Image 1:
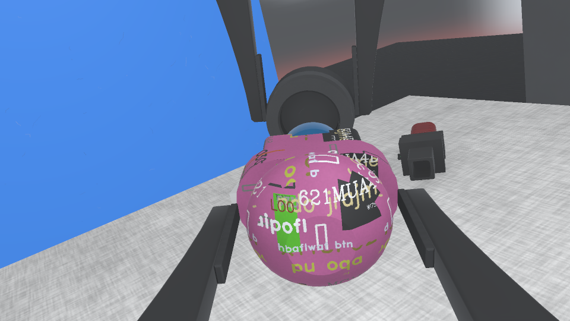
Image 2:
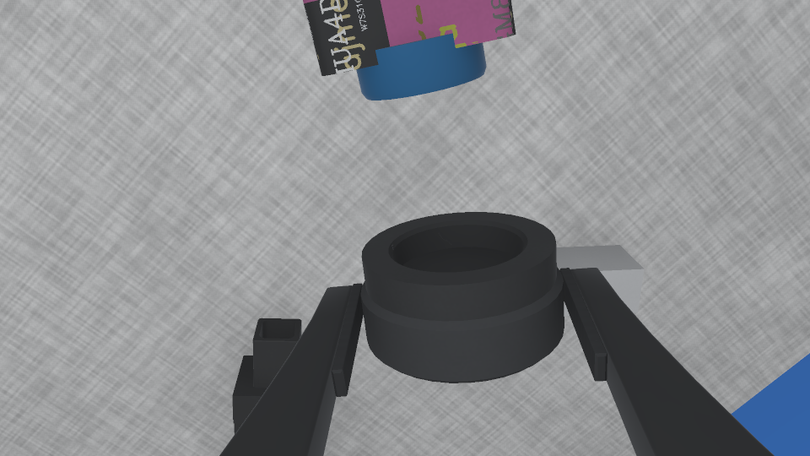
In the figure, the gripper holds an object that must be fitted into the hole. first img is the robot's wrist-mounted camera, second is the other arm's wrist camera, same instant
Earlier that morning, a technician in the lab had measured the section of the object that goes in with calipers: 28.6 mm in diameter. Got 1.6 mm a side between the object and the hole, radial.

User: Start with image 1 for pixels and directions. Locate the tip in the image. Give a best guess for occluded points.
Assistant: (312, 150)
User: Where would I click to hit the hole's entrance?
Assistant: (308, 121)
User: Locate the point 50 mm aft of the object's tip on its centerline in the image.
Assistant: (317, 202)
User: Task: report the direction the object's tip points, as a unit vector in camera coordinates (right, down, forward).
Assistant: [0.02, -0.39, 0.92]
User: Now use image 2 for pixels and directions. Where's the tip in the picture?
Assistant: (424, 85)
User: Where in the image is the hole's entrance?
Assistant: (457, 243)
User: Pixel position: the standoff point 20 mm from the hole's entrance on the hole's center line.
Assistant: (450, 163)
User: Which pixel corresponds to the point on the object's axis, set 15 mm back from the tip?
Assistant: (411, 16)
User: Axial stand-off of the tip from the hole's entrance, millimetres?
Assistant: 38.2 mm
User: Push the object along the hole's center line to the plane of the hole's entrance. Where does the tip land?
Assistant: (439, 242)
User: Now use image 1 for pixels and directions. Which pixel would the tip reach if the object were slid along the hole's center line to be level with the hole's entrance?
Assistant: (317, 123)
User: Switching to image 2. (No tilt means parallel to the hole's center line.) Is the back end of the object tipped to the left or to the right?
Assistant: left
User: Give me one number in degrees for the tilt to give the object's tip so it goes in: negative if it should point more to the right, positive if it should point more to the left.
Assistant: +6°
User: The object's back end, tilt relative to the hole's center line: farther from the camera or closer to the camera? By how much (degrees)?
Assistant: closer, 1°
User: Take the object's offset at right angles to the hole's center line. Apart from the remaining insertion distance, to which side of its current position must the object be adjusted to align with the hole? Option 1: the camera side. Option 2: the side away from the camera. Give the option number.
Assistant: 1
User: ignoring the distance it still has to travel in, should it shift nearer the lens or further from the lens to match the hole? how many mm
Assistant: nearer the lens, 1.8 mm
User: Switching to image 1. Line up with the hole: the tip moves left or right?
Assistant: left
